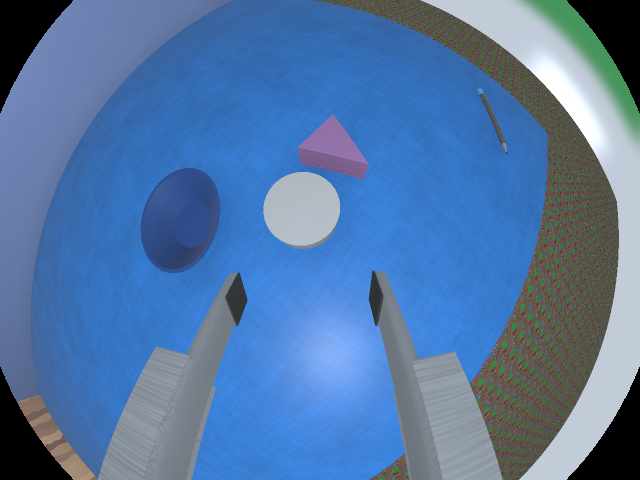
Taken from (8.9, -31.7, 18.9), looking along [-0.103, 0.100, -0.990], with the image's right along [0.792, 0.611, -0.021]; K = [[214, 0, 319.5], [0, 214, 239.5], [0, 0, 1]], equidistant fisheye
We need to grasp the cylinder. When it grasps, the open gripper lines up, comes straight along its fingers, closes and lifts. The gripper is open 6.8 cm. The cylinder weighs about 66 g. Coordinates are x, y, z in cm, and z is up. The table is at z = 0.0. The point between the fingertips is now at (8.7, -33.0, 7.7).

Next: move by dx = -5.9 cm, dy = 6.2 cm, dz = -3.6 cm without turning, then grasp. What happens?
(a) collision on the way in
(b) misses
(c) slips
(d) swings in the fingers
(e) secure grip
b

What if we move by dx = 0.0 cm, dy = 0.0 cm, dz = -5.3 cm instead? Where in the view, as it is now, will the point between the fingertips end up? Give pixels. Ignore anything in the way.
(311, 282)

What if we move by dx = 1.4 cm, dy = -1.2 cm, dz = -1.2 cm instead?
(313, 316)

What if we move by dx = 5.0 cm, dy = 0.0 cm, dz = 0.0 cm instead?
(379, 341)

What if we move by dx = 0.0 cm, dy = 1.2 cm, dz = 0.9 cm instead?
(319, 269)

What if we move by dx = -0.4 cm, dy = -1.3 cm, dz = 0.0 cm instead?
(285, 301)

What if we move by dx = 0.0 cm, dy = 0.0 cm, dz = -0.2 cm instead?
(305, 287)
